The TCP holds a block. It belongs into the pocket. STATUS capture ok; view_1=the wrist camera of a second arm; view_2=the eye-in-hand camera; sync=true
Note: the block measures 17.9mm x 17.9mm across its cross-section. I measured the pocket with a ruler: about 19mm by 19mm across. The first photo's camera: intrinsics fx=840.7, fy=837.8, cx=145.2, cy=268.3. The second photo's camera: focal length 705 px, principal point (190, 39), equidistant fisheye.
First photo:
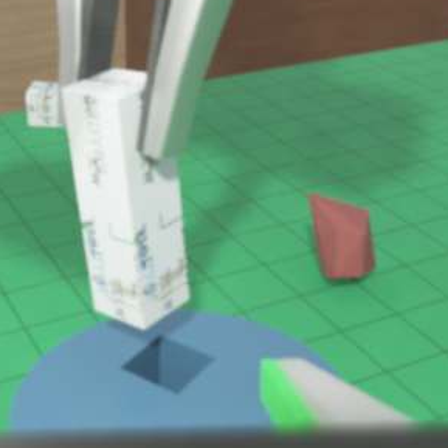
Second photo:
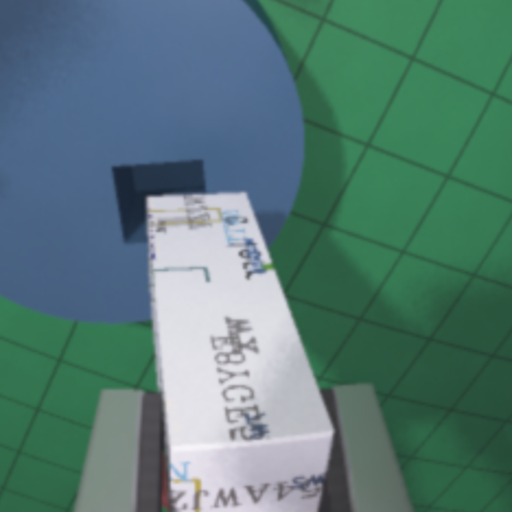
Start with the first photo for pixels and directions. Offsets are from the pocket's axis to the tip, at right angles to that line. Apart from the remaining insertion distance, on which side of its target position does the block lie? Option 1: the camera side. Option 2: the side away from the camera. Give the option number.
2

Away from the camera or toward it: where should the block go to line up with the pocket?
Toward it

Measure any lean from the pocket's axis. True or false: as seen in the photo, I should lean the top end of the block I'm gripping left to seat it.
False

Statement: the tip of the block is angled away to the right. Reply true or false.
true

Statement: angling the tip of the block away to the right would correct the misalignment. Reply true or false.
false

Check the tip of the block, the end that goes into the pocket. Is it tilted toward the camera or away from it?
Toward the camera

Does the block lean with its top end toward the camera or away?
away

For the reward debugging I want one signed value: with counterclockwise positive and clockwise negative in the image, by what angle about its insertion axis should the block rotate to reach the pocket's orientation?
6.2°

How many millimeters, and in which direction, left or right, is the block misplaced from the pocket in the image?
7.2 mm, left
